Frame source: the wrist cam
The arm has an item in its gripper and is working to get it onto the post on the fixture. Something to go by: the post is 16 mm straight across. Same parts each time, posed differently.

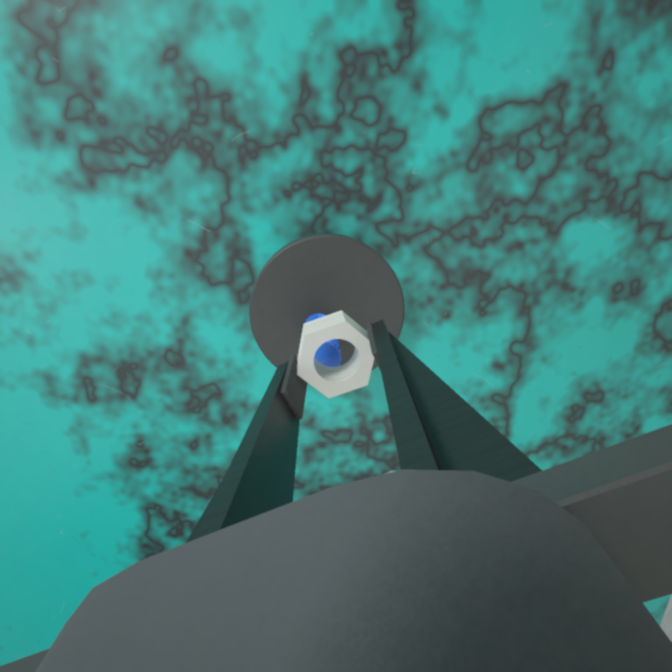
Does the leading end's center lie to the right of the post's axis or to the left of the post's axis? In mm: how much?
right, 5 mm
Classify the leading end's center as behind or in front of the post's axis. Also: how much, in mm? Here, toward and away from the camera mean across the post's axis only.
in front, 8 mm
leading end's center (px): x=333, y=347
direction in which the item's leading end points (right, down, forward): [-0.09, -0.32, 0.94]
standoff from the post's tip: 8 mm

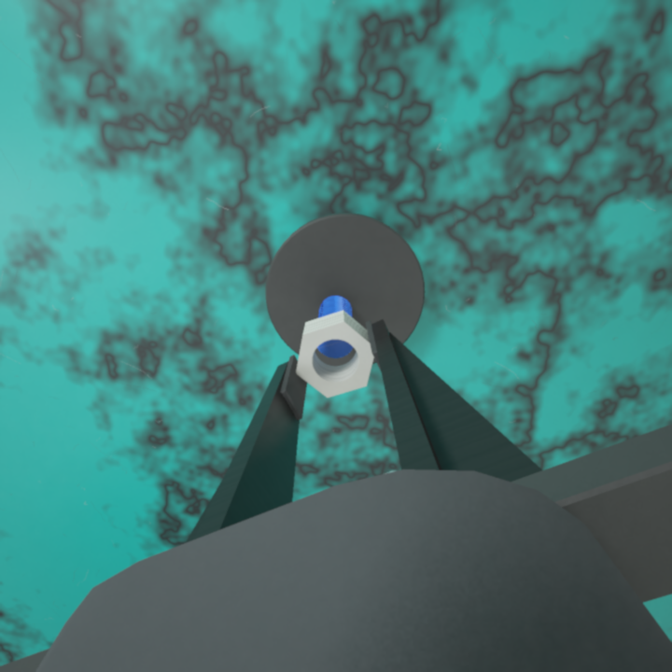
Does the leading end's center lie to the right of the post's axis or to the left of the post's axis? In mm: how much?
0 mm
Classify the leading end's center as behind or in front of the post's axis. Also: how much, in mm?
0 mm
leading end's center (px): x=335, y=346
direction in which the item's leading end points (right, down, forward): [0.00, -0.35, 0.94]
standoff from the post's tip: 6 mm

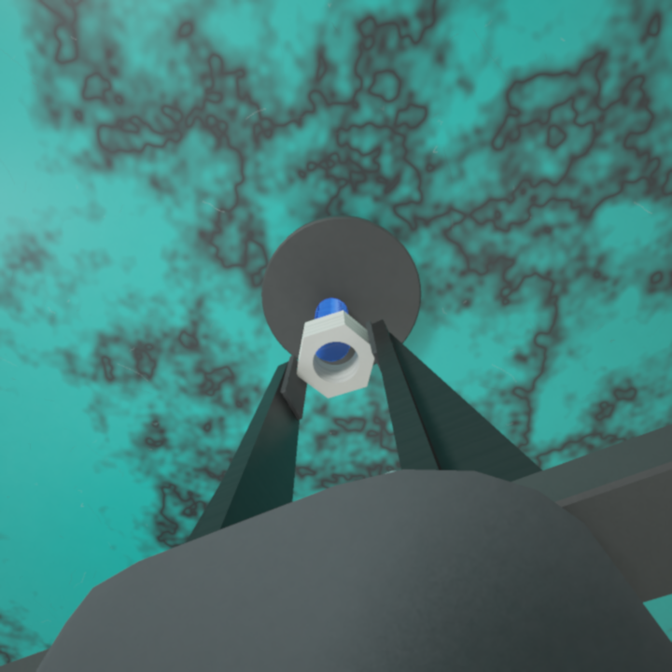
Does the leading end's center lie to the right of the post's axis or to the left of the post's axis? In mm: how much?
right, 2 mm
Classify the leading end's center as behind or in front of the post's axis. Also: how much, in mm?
in front, 1 mm
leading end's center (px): x=335, y=346
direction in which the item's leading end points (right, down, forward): [-0.02, -0.41, 0.91]
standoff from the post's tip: 5 mm

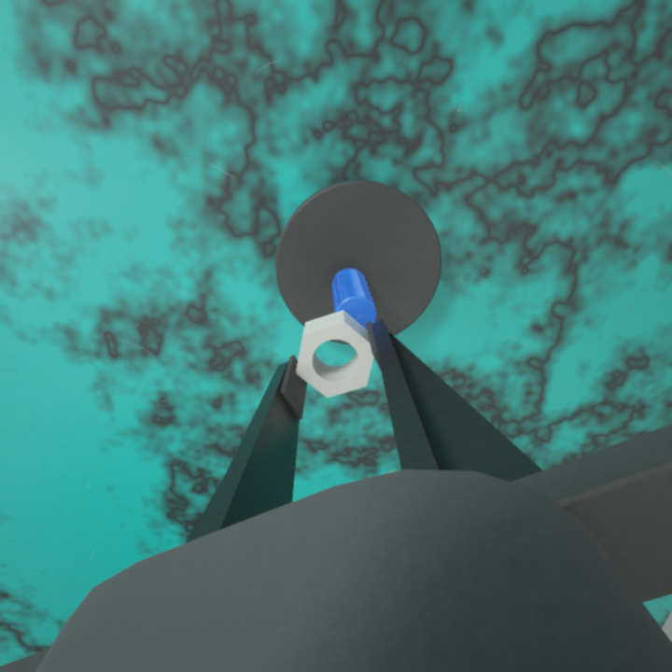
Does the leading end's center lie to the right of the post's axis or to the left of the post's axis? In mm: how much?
left, 9 mm
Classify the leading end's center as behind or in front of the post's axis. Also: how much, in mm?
behind, 10 mm
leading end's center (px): x=335, y=346
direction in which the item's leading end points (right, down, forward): [0.00, -0.35, 0.94]
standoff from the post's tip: 3 mm

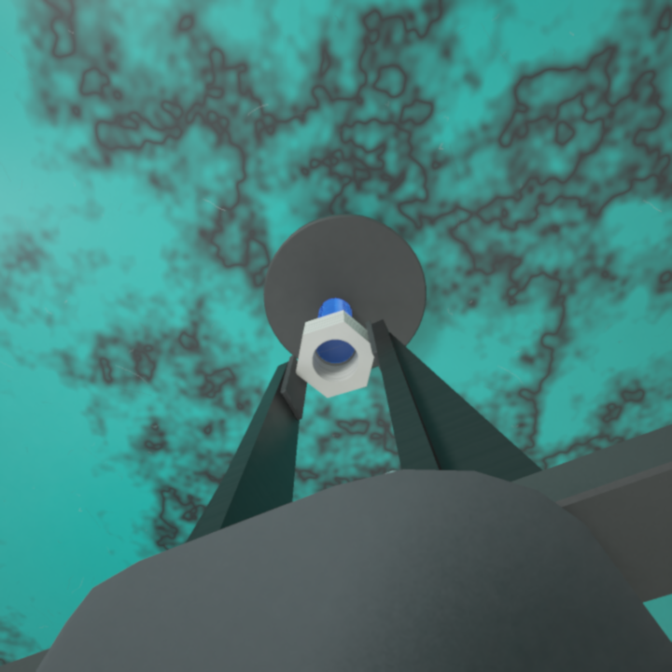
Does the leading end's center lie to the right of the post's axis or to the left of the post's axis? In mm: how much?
0 mm
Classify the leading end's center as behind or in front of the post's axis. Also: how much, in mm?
0 mm
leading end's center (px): x=335, y=346
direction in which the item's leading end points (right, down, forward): [0.00, -0.35, 0.94]
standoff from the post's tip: 1 mm

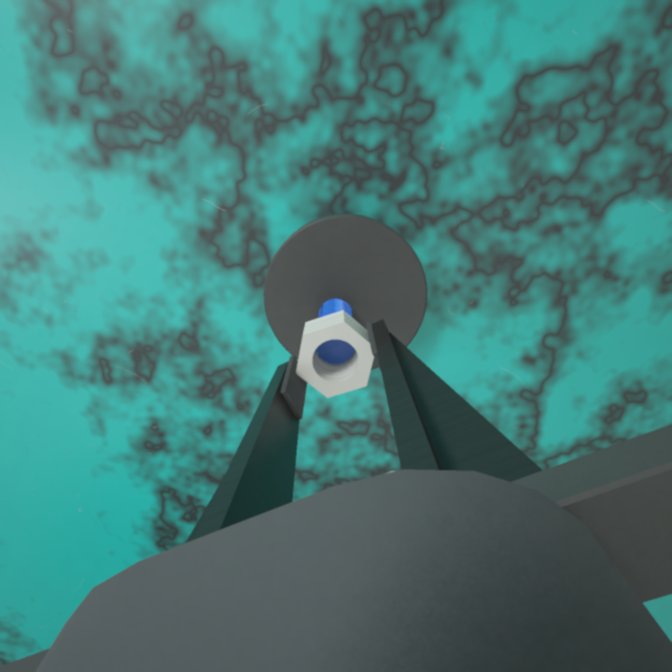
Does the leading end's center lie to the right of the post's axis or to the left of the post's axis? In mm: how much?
0 mm
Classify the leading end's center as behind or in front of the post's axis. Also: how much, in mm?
0 mm
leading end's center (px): x=335, y=346
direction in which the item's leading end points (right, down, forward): [0.00, -0.35, 0.94]
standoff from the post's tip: 0 mm

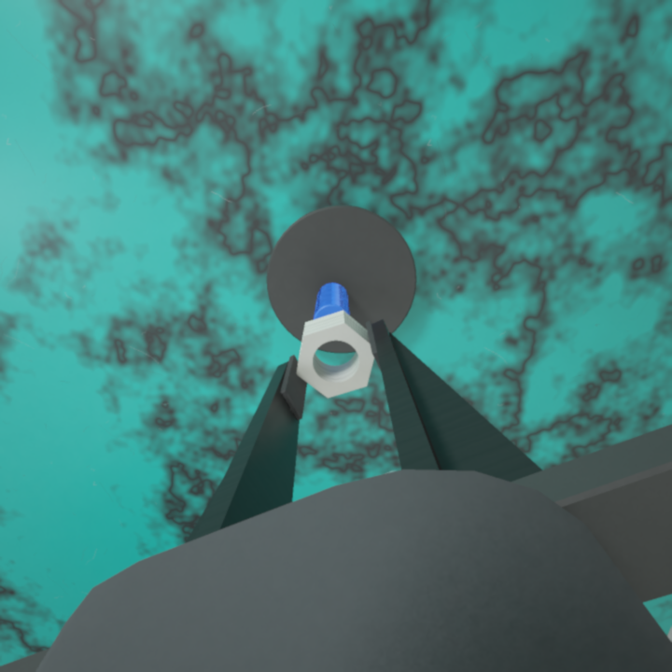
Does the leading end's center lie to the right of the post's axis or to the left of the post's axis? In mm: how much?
right, 2 mm
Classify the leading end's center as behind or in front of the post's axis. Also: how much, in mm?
behind, 3 mm
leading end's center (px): x=335, y=346
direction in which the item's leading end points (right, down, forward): [-0.02, -0.38, 0.93]
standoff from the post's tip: 20 mm
